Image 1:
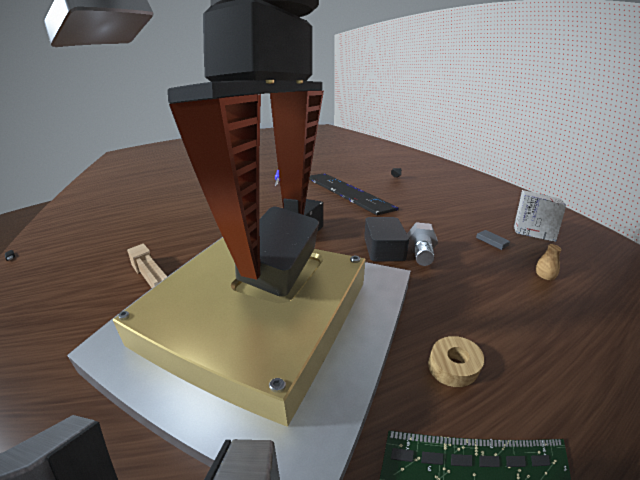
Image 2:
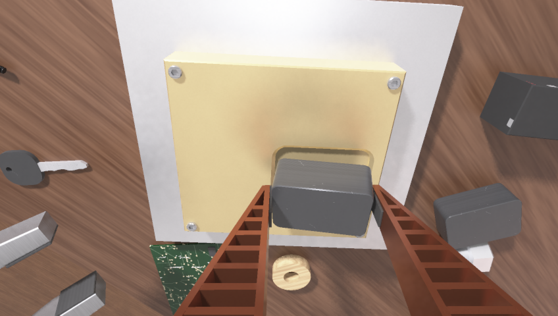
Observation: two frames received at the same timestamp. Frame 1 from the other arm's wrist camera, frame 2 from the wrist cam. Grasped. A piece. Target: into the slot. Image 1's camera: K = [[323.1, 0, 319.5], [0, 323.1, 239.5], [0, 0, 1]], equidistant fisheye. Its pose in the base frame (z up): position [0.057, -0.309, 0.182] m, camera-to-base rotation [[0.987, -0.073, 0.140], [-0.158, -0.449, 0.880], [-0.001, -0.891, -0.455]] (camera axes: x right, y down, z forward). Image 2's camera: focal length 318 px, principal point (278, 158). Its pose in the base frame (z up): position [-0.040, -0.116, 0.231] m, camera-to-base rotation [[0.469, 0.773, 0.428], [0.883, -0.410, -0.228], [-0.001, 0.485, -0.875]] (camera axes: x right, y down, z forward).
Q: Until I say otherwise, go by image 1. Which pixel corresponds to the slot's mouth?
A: (279, 271)

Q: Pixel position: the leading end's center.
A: (277, 261)

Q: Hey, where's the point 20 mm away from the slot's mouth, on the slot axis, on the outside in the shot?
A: (277, 242)

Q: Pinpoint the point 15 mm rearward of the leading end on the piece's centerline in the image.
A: (278, 242)

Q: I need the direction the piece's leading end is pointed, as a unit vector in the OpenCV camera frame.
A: [-0.14, 0.77, 0.63]

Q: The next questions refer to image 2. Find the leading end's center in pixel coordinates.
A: (321, 183)

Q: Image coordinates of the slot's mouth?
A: (320, 178)

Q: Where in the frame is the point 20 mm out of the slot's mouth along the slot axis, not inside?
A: (324, 199)

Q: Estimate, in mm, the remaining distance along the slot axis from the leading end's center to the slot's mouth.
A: 7 mm

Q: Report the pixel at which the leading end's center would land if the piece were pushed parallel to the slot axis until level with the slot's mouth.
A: (320, 176)

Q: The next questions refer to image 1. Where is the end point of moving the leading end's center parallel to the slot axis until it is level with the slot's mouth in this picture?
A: (277, 270)

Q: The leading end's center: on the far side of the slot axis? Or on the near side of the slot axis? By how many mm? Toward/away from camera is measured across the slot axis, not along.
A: 0 mm

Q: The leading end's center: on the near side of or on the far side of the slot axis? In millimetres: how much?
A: 0 mm

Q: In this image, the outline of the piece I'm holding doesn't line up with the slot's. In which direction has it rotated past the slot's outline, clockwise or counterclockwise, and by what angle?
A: Counterclockwise, 3°.

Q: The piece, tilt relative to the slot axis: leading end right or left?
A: left

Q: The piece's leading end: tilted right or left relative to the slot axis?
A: left

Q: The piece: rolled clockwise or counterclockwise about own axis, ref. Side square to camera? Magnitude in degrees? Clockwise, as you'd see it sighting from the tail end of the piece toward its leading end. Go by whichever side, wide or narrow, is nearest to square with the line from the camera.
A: 22° clockwise

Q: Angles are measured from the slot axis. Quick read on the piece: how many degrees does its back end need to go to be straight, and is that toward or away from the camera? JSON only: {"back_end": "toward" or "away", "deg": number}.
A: {"back_end": "away", "deg": 13}
